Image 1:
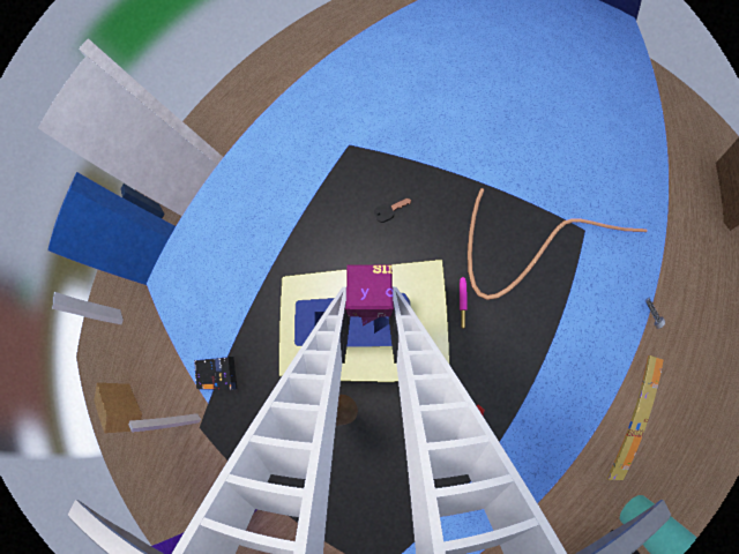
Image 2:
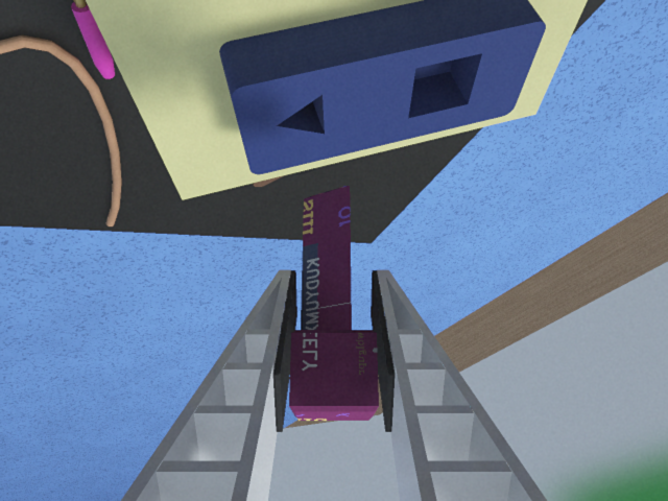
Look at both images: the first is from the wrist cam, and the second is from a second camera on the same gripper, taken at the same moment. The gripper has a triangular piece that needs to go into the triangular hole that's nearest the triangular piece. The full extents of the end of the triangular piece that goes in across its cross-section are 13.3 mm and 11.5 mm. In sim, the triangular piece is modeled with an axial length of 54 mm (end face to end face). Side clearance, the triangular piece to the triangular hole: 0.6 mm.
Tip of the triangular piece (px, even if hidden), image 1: (369, 315)
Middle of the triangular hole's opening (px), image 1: (380, 322)
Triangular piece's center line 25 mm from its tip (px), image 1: (369, 304)
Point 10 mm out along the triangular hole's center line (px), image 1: (376, 320)
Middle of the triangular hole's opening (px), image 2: (307, 118)
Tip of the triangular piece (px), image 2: (334, 196)
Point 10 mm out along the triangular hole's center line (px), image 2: (317, 146)
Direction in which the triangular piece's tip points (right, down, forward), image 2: [0.00, -0.92, 0.40]
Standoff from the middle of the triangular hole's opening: 2.6 cm
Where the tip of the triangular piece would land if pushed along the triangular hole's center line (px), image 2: (308, 122)
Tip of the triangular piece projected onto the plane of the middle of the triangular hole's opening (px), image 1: (380, 319)
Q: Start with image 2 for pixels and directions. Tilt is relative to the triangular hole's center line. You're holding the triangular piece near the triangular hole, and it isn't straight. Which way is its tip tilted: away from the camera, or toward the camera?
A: toward
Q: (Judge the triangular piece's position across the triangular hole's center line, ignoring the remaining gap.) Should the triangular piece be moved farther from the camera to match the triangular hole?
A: No
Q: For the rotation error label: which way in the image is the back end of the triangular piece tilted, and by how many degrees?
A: Left, 17°
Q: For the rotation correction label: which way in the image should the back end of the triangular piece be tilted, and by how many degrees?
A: Right, 17°
